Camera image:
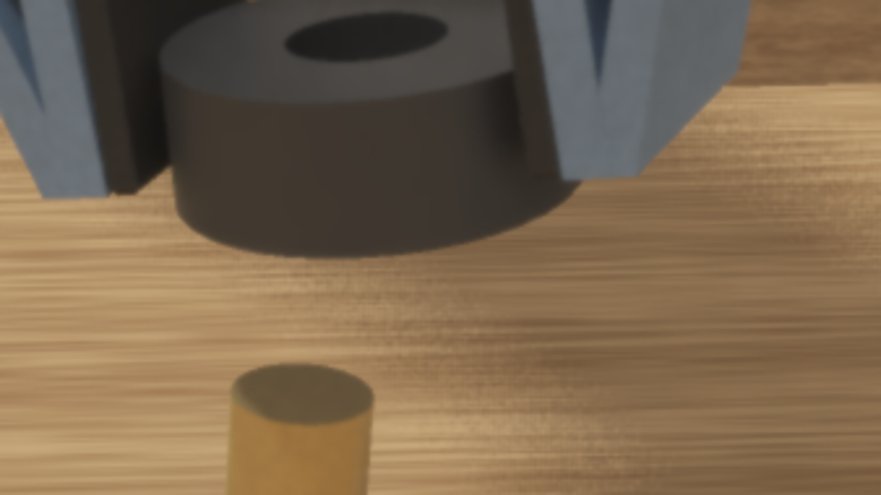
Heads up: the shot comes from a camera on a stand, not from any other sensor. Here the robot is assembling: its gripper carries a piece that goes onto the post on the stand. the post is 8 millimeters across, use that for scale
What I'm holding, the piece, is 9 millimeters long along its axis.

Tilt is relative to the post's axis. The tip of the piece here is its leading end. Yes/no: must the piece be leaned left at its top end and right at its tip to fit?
no

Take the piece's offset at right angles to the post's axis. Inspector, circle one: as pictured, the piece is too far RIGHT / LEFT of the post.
Right

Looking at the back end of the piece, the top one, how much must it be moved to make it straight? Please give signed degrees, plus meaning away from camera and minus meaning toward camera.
-4°

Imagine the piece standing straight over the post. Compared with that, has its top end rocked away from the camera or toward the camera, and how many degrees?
Away from the camera, 4 degrees.
